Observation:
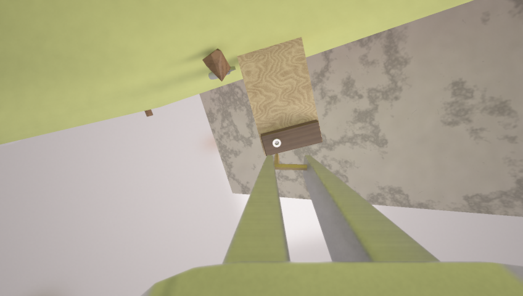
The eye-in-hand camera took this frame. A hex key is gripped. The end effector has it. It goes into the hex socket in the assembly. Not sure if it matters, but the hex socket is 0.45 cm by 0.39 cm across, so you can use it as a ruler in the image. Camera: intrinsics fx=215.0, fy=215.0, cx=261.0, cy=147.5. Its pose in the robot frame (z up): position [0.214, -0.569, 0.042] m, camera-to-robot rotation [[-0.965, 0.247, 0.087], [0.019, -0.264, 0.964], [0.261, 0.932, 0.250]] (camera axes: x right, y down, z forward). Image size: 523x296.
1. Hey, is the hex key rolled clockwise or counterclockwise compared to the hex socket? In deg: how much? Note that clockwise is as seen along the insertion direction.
Can't tell exactly from this view: probably between 41.0° clockwise and 27.0° counterclockwise. A closer look or another angle would help.
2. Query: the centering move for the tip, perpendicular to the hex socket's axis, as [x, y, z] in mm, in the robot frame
[-1.9, 0.0, 2.3]
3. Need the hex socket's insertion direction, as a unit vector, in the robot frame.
[0.00, 1.00, 0.00]
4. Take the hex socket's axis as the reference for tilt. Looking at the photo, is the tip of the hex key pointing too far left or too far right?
It's pointing too far right.
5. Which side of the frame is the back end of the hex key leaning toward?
Left
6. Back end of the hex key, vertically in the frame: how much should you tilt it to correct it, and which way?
9.9°, down
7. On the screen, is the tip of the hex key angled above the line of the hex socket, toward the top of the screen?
No
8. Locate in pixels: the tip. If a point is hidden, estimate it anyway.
[276, 155]
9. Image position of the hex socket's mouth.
[276, 143]
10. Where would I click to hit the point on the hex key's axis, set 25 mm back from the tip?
[276, 159]
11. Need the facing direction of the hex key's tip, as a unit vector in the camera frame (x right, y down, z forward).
[0.07, -0.10, 0.99]
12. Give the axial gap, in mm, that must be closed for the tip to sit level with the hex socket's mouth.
Unclear when looking along the axis: roughly 40 to 65 mm. A look from the side would settle it.
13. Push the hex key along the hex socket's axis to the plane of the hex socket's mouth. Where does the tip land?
[274, 141]
